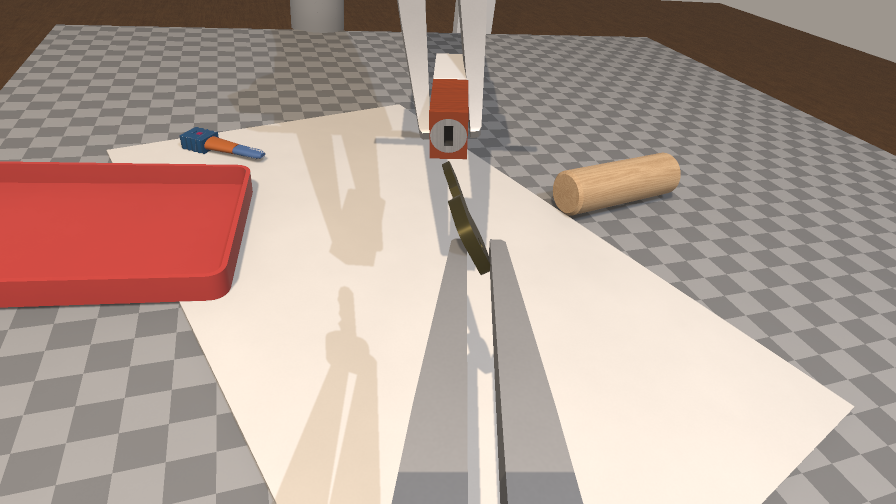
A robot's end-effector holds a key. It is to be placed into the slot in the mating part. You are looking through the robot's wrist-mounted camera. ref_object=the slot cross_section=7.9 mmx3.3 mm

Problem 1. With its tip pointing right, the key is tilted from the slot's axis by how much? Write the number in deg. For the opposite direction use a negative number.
-11
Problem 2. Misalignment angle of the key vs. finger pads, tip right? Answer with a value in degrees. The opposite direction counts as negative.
-11
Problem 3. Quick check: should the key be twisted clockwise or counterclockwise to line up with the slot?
clockwise
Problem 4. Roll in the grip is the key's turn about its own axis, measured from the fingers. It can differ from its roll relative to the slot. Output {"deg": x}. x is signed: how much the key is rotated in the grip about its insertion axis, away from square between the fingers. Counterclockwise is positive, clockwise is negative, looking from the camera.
{"deg": 24}
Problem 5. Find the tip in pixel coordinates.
[446, 165]
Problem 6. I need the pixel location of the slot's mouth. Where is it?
[448, 136]
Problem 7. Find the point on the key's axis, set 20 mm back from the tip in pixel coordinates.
[458, 197]
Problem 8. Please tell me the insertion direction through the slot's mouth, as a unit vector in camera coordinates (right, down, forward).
[0.03, -0.62, 0.78]
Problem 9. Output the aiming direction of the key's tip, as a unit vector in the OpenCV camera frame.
[-0.17, -0.62, 0.77]
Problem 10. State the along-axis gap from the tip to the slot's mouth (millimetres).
20.7
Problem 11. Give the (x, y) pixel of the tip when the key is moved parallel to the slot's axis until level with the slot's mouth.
[448, 136]
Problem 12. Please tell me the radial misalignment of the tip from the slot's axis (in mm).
0.1
